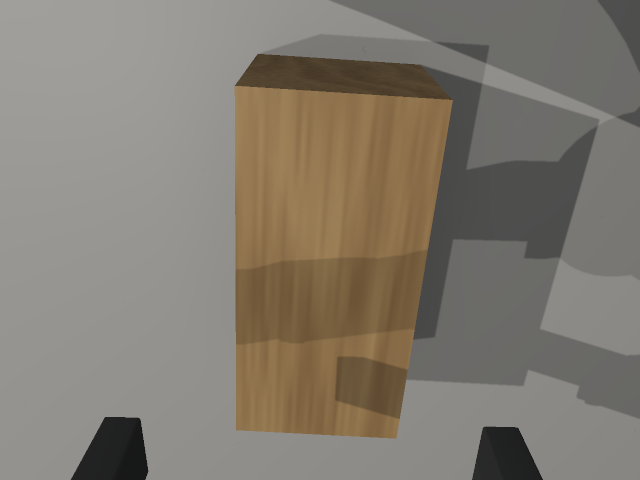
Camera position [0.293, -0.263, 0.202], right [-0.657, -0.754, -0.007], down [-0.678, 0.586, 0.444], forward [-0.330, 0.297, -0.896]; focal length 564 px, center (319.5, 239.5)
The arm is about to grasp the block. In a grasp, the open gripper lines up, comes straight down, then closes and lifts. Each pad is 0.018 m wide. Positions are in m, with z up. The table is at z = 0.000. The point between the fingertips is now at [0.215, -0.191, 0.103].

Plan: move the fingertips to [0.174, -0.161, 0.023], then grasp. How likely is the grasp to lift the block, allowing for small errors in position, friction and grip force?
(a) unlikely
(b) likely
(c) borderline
c

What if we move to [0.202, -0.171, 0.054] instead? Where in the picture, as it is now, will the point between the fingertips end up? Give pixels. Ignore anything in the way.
[297, 388]
